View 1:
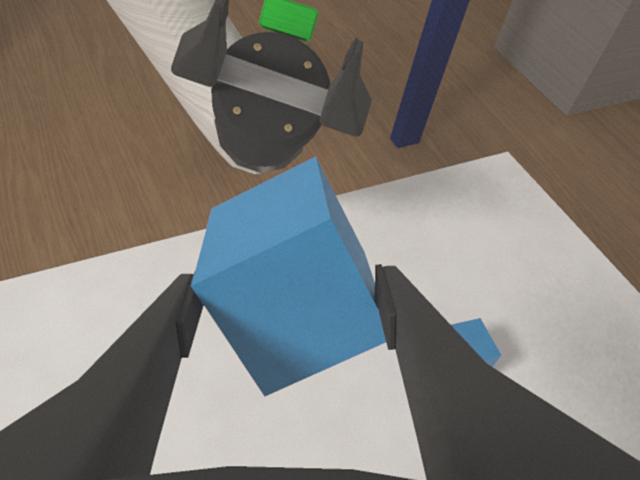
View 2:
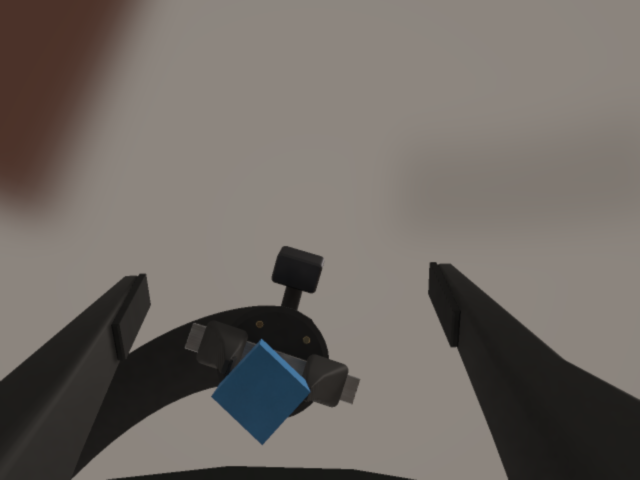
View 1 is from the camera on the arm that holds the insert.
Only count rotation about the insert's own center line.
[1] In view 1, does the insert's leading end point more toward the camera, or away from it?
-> Away
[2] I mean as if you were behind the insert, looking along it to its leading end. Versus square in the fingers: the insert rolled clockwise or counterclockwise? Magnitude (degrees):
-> Counterclockwise, 25 degrees
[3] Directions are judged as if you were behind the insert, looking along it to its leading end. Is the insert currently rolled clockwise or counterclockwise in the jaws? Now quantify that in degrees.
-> Counterclockwise, 25 degrees
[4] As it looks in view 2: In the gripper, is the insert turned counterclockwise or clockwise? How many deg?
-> Clockwise, 25 degrees
